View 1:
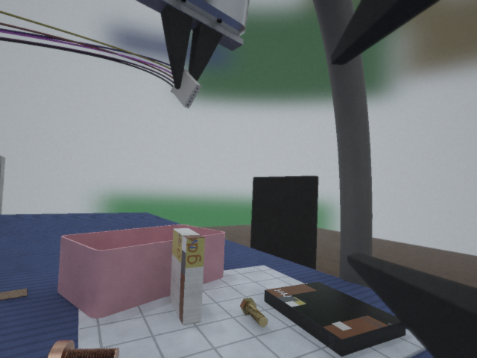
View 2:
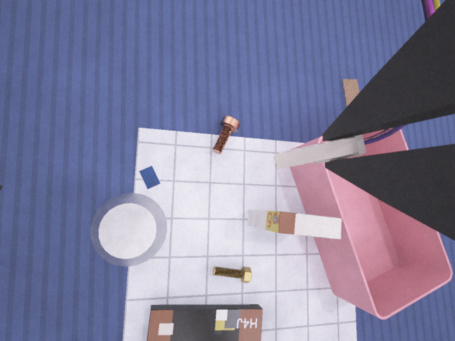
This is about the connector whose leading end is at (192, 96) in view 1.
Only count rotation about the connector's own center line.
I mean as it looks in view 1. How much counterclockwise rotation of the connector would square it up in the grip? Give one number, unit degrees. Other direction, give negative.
7

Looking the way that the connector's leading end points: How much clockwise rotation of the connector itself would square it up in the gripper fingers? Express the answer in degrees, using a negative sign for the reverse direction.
7

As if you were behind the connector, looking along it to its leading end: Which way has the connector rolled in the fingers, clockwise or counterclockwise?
counterclockwise
